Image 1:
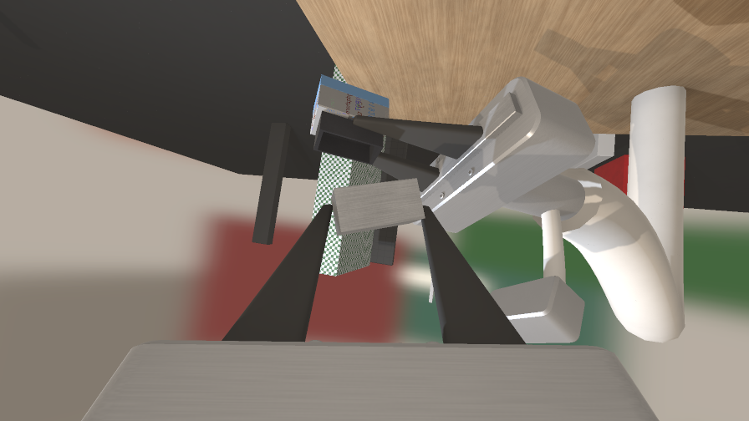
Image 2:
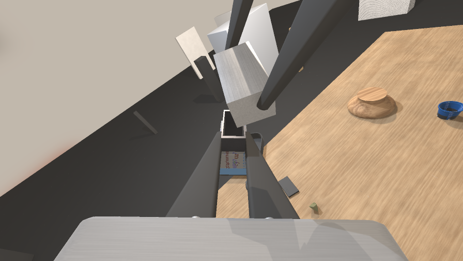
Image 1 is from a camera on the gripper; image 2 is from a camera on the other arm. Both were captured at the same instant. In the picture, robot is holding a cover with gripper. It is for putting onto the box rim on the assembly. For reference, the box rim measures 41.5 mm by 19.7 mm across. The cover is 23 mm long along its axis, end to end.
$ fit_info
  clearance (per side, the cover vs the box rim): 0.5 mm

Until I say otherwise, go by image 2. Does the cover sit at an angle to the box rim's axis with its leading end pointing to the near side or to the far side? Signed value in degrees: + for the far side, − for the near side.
18.4
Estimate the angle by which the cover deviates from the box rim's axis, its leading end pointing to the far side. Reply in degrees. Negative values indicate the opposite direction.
18.4
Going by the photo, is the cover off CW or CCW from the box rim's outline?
It's off 11.2° CCW.
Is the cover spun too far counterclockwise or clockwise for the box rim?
Counterclockwise
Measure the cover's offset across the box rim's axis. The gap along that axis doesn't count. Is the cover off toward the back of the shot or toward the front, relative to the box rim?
Toward the front
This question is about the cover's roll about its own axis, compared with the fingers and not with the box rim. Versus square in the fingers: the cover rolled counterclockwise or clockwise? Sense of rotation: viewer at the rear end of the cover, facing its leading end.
Clockwise
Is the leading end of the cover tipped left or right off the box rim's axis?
Right
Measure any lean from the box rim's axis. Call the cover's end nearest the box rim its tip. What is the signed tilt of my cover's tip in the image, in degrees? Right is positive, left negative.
14.2°
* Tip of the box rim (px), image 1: (348, 148)
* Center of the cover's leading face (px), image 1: (372, 188)
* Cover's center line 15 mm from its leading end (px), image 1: (376, 213)
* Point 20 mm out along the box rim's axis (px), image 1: (346, 173)
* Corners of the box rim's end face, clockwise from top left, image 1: (319, 129), (383, 147), (372, 165), (313, 150)
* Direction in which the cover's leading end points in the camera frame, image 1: [-0.18, -0.98, 0.12]
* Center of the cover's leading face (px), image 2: (246, 96)
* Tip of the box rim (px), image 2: (233, 122)
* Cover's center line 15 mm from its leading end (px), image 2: (241, 79)
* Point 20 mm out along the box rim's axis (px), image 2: (233, 102)
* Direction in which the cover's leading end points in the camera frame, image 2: [0.26, 0.51, 0.82]
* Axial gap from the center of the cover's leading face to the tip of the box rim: 0.0330 m
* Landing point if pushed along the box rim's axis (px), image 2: (244, 132)
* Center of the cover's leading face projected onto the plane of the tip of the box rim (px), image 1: (372, 145)
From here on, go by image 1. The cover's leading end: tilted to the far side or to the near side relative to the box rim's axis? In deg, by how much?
20.2° to the near side
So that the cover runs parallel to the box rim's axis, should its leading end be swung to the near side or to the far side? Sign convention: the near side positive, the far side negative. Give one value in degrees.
-20.2
